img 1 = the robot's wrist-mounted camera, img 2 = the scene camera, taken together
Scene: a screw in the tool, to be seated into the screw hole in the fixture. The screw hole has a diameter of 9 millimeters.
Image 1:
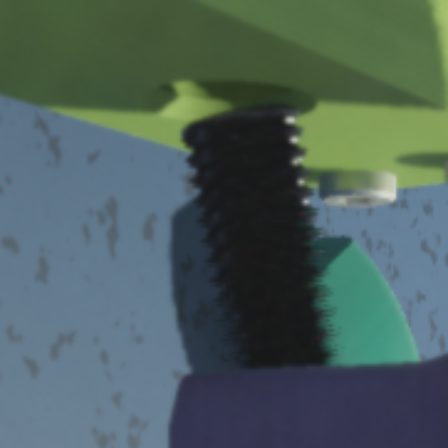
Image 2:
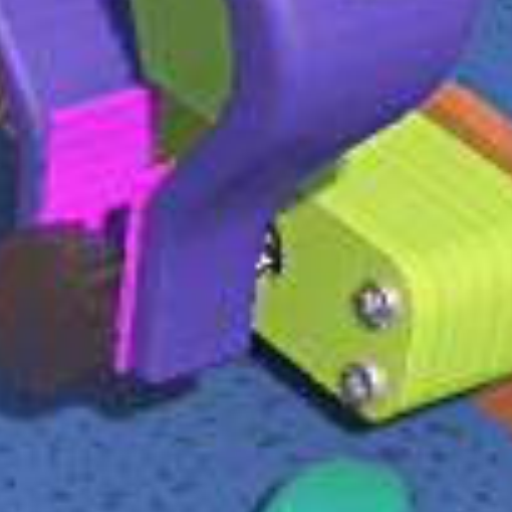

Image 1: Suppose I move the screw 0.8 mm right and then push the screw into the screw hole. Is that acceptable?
No. That move goes the wrong way. Tilt the screw's tail end 11° left and 3° to the near side, pivoting on its leading end. Shift the screw 0.8 mm left. Then push it straight in.
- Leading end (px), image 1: (239, 118)
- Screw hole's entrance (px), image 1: (227, 103)
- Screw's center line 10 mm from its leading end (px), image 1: (269, 274)
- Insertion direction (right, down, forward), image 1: [0.00, -1.00, 0.00]
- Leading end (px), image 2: (252, 246)
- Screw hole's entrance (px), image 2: (253, 244)
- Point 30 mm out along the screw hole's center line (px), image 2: (59, 305)
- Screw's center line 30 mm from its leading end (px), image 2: (86, 297)
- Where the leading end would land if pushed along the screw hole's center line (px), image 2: (258, 244)
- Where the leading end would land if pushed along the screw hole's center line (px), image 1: (239, 104)
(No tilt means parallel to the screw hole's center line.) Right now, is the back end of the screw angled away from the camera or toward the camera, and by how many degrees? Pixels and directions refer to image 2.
Toward the camera, 11 degrees
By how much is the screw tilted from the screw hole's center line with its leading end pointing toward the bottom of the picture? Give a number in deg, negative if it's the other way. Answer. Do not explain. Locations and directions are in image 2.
0
